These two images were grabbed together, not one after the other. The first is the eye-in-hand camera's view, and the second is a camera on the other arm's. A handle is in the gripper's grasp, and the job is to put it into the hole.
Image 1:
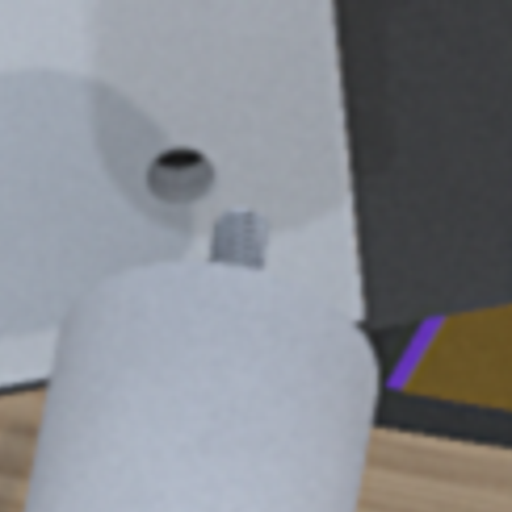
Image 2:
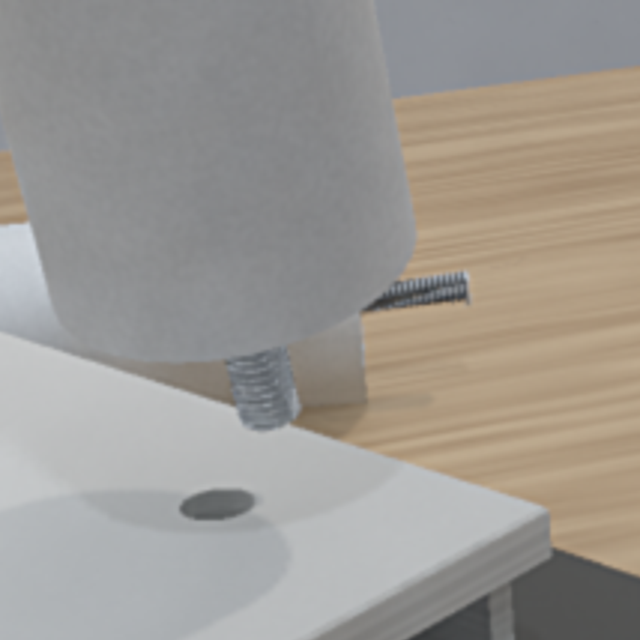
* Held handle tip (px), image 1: (242, 226)
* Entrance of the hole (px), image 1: (180, 176)
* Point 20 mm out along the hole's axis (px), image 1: (184, 324)
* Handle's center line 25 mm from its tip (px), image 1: (203, 438)
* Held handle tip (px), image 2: (269, 414)
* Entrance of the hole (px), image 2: (217, 504)
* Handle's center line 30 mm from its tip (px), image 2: (205, 131)
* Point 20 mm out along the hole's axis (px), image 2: (194, 301)
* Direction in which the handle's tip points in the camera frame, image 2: [0.14, 0.85, 0.52]
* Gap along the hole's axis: 0.0072 m
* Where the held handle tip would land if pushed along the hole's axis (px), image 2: (277, 484)
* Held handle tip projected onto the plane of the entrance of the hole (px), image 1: (240, 174)
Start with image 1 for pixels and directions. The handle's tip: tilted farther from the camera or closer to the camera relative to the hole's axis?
Closer
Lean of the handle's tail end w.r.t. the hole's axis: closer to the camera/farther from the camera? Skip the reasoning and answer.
Farther
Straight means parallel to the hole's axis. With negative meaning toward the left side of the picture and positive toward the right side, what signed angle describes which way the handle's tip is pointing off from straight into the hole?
+11°
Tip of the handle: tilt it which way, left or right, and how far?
11° to the left
